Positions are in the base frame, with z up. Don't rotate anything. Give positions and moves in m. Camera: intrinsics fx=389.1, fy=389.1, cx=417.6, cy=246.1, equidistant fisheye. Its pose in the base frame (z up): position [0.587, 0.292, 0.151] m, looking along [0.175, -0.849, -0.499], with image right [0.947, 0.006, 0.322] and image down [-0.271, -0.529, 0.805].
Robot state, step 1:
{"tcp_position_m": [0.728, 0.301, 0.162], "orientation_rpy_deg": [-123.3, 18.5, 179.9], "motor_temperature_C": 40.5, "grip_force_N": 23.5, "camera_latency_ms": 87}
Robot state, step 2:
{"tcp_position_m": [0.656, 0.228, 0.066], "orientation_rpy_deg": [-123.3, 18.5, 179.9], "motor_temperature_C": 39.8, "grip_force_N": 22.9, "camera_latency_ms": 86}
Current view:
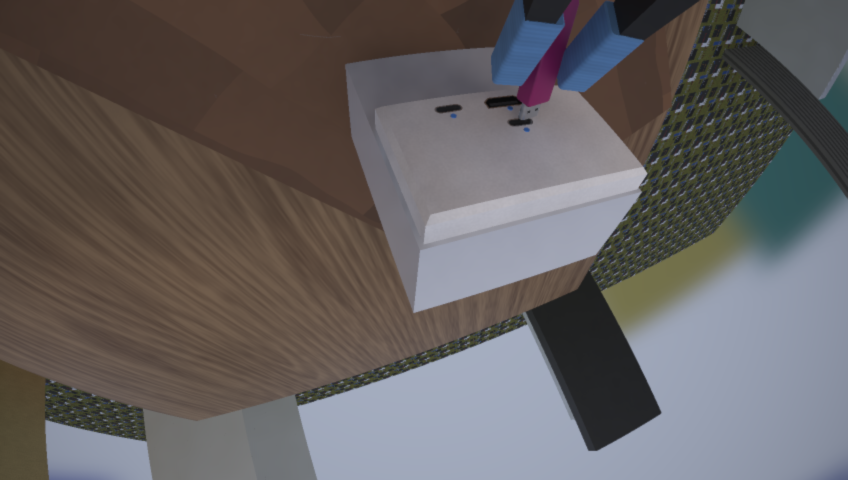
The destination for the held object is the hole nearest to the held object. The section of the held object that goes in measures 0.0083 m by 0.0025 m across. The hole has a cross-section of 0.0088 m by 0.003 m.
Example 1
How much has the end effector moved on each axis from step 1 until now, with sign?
[-0.072, -0.073, -0.096]

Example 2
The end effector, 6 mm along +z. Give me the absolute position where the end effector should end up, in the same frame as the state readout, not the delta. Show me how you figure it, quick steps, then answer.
Now at [0.656, 0.228, 0.066]
Move by [0.000, 0.000, 0.006]
x: 0.656 + 0.000 = 0.656
y: 0.228 + 0.000 = 0.228
z: 0.066 + 0.006 = 0.072
So: [0.656, 0.228, 0.072]

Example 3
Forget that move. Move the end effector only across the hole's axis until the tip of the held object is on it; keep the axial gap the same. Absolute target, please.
[0.653, 0.228, 0.067]
